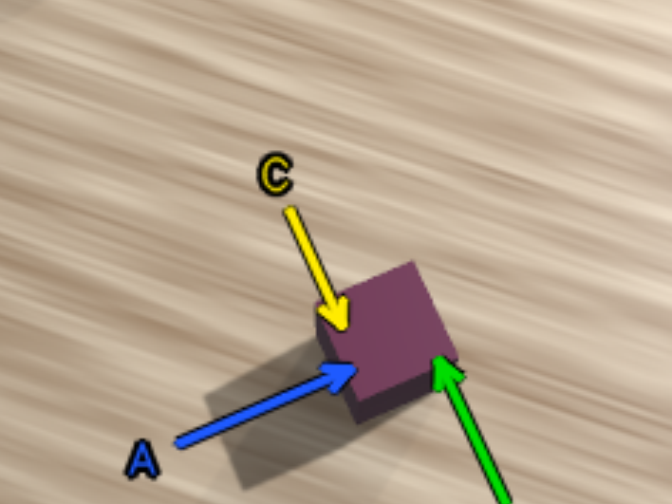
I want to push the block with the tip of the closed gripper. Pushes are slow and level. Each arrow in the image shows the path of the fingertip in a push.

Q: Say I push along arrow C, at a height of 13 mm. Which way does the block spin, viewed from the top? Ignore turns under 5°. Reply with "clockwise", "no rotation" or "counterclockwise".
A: counterclockwise
